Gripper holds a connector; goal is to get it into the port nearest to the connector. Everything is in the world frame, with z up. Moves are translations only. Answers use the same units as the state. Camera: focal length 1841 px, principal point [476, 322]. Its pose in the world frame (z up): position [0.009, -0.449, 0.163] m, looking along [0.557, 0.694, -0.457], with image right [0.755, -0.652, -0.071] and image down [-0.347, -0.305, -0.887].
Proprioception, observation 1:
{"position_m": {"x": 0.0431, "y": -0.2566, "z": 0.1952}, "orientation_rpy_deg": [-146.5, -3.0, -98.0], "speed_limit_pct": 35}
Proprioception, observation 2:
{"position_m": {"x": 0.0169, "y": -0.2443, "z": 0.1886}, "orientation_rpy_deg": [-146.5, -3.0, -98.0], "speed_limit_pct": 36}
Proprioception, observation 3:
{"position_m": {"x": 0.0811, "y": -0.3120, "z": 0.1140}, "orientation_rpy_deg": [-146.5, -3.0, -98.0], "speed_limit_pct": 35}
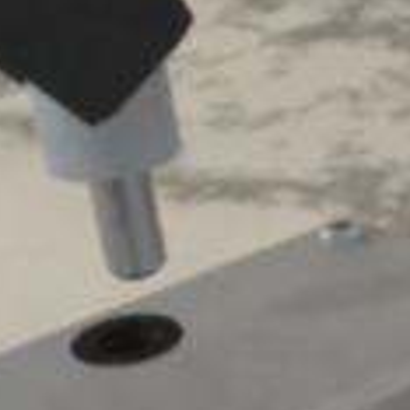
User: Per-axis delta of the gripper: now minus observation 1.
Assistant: {"x": 0.0380, "y": -0.0554, "z": -0.0812}

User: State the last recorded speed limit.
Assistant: 35%

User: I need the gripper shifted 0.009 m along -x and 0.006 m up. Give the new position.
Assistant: {"x": 0.0721, "y": -0.3120, "z": 0.1200}

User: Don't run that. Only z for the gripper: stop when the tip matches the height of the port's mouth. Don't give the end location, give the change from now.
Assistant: {"x": 0.0000, "y": 0.0000, "z": -0.0063}
